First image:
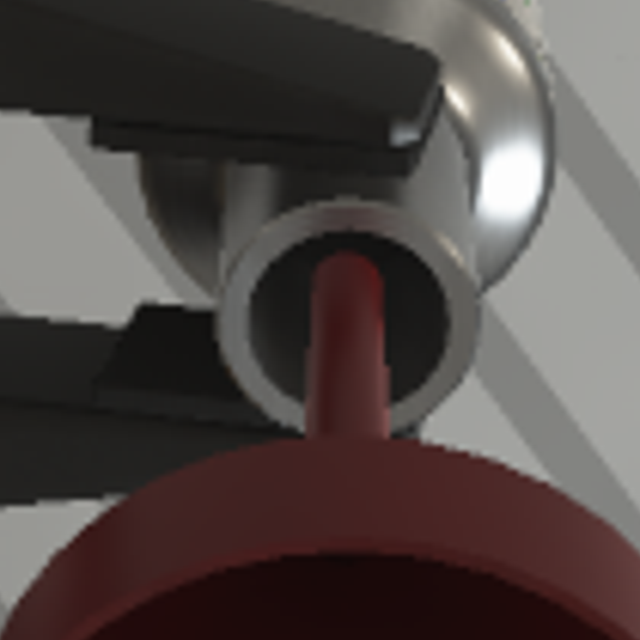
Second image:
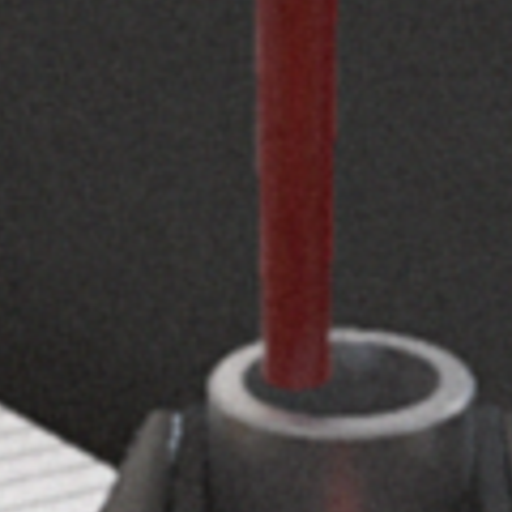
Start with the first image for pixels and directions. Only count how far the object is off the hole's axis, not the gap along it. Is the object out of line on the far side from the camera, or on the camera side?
On the camera side, 3 mm.
